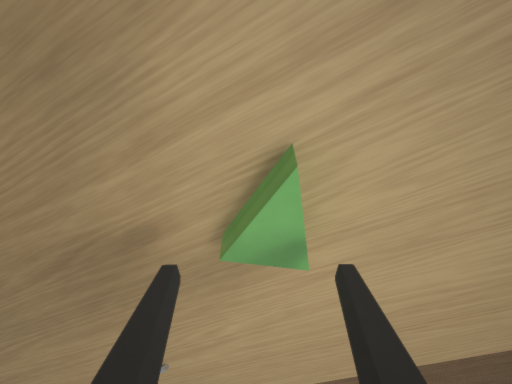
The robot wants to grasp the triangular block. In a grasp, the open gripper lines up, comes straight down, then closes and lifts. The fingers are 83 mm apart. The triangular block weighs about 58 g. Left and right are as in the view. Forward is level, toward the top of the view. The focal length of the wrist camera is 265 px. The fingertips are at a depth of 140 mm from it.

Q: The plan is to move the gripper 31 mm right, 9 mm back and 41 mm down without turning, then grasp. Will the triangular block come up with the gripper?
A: No

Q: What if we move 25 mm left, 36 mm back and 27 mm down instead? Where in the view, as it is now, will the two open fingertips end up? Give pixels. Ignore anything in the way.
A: [161, 269] and [282, 268]

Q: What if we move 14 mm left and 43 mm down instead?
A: [172, 215] and [299, 214]

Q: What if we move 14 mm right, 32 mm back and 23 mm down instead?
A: [215, 270] and [340, 269]
